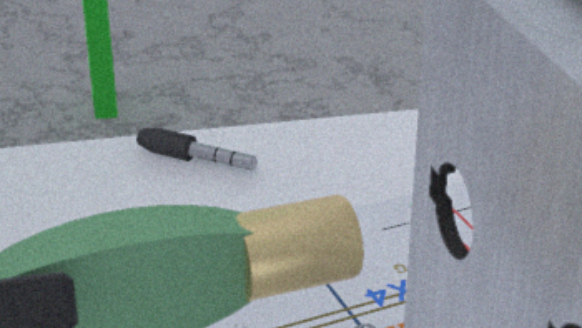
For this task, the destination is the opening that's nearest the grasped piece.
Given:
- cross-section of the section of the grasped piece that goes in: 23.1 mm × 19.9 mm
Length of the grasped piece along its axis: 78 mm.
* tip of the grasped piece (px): (348, 235)
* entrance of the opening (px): (452, 211)
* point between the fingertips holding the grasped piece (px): (76, 291)
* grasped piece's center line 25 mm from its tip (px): (243, 256)
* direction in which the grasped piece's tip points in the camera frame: [0.91, -0.18, 0.38]
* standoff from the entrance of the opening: 26 mm
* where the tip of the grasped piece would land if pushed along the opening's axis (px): (451, 219)
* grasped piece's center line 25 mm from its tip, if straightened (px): (241, 252)
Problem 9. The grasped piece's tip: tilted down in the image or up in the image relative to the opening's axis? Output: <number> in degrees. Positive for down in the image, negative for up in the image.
-2
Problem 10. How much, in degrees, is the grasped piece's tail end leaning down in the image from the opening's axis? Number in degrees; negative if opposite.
2
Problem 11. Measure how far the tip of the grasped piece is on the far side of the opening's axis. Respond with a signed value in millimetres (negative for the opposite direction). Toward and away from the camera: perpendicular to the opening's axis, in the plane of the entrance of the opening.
1
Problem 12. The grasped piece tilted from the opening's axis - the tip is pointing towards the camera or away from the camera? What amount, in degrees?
3 degrees away
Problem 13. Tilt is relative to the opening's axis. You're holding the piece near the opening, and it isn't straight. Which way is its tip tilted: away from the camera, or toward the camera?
away
